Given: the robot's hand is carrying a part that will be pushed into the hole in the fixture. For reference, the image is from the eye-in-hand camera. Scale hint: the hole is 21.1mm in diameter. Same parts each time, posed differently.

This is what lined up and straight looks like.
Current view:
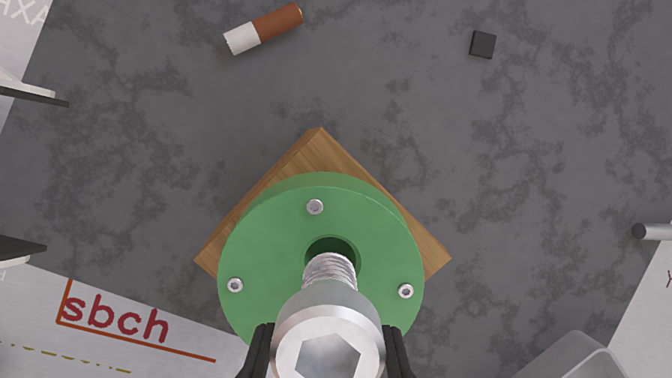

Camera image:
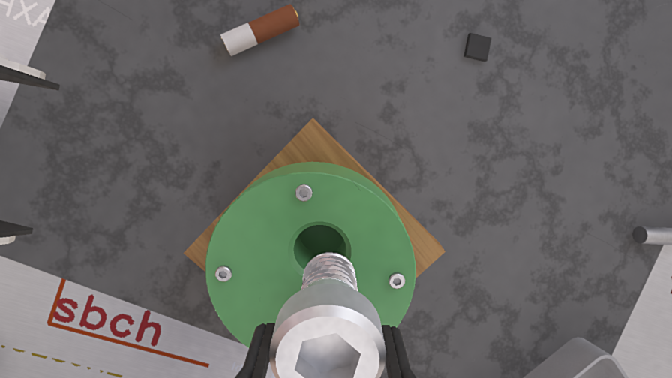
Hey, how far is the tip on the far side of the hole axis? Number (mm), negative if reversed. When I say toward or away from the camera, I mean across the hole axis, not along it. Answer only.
5.4
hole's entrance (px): (319, 251)

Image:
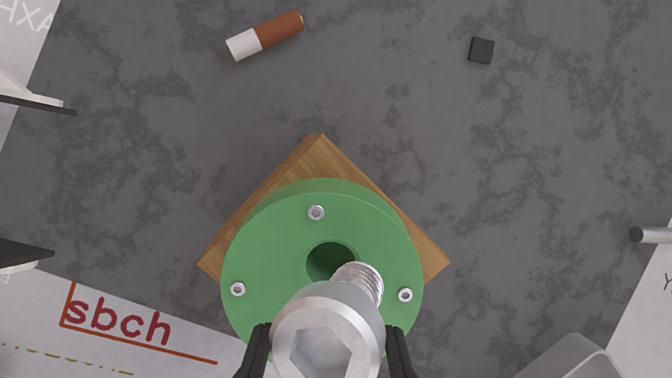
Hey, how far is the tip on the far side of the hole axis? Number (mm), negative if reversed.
0.8
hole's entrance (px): (331, 267)

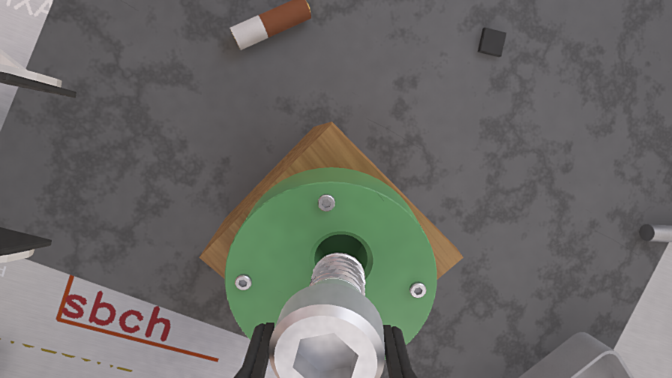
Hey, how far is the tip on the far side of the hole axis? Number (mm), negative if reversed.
2.7
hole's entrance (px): (341, 261)

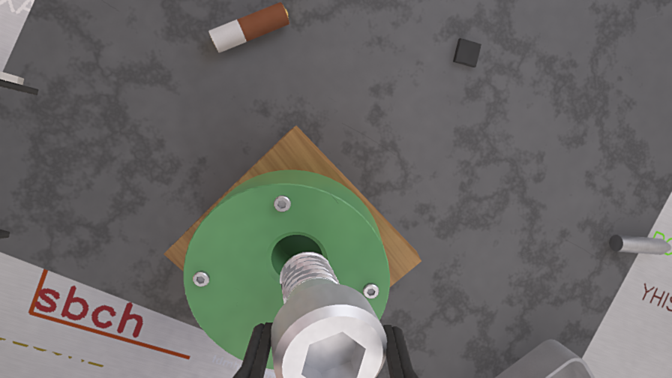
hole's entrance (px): (296, 260)

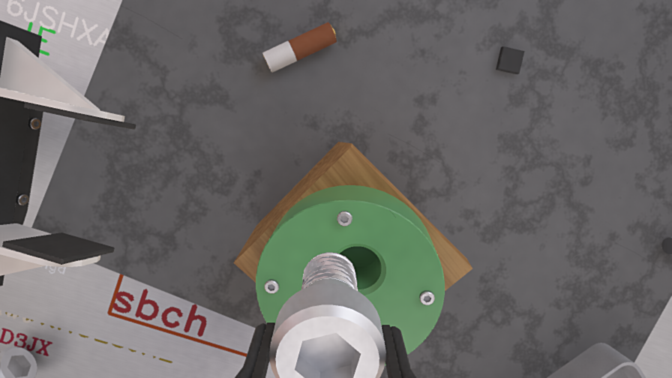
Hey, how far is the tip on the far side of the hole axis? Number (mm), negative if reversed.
-8.6
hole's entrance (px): (357, 270)

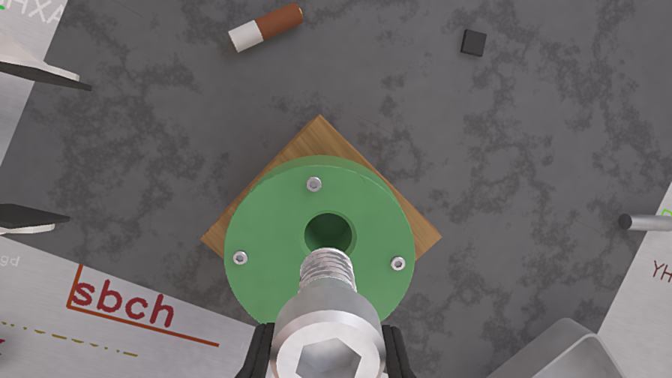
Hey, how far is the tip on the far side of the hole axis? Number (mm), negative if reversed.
2.9
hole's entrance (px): (328, 237)

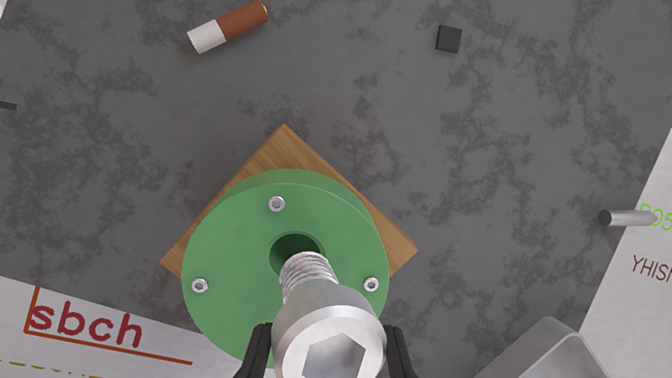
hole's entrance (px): (294, 259)
